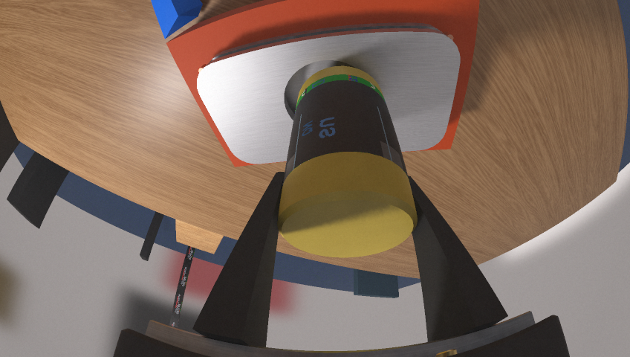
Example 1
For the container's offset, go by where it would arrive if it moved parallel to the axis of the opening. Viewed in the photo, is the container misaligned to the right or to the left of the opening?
Right

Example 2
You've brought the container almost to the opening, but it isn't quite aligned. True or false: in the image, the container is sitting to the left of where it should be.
False

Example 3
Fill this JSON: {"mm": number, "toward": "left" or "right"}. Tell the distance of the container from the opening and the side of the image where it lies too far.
{"mm": 8, "toward": "right"}
